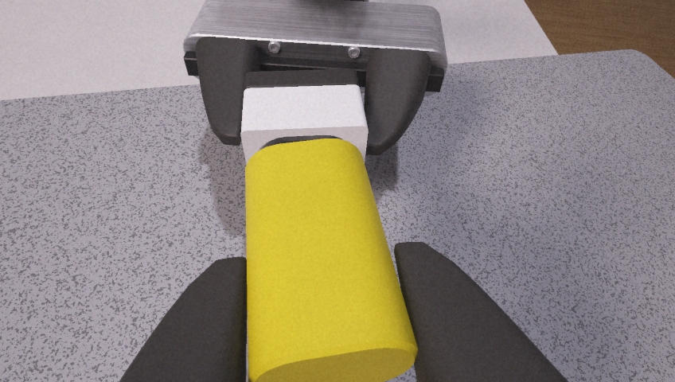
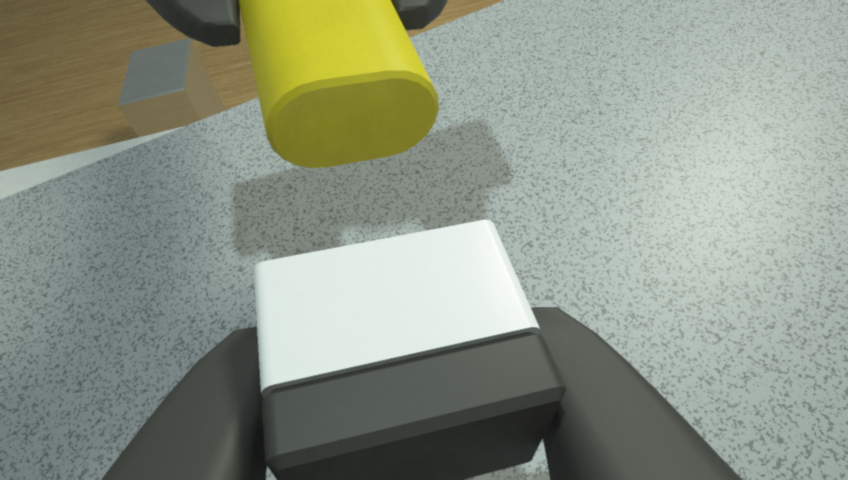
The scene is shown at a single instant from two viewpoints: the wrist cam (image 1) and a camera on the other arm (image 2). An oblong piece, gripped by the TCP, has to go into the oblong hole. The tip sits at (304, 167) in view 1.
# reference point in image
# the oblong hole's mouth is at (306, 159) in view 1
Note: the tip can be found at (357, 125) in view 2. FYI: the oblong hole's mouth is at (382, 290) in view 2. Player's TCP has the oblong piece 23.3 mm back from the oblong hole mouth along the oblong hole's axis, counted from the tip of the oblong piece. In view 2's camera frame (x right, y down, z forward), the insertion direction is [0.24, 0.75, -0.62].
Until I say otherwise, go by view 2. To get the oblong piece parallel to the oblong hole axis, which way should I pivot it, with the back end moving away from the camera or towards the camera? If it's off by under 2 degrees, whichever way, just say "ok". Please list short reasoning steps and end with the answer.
Tip at (357, 125)
30 mm back along its center line: (325, 36)
If it were straight, that would be at (335, 42)
The difference has a component of 8.7 px towards the camera
At about 4.2 px/mm, that's 8.7 / 4.2 = 2.1 mm
Its back end leans asin(2.1 / 30) = 4° that way, so its tip points away from the camera
Answer: away

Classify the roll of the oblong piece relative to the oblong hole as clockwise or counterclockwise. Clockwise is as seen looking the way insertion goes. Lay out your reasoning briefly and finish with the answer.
Across its tip, its midline runs from (274, 139) to (434, 113)
Matched to the oblong hole, that would run from (274, 141) to (434, 110)
So it's rolled about 2° counterclockwise
Answer: counterclockwise

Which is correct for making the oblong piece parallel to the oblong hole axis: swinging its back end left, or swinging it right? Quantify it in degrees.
right, 3 degrees

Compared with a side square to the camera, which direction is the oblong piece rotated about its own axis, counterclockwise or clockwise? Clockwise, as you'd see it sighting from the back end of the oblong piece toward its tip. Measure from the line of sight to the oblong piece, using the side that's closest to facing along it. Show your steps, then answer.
Across its tip, its midline runs from (274, 139) to (434, 113)
Square to the camera, that would run from (279, 152) to (434, 99)
So it's rolled about 13° counterclockwise
Answer: counterclockwise

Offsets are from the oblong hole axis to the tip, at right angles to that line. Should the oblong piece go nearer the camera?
No

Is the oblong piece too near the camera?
Yes
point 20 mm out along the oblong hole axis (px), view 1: (309, 204)
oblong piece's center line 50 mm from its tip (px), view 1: (329, 333)
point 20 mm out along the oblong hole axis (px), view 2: (364, 215)
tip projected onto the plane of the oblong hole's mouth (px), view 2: (380, 214)
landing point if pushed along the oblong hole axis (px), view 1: (301, 113)

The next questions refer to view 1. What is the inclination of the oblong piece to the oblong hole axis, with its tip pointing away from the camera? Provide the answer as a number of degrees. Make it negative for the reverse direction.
4

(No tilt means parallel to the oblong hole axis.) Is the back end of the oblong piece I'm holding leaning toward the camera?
Yes.
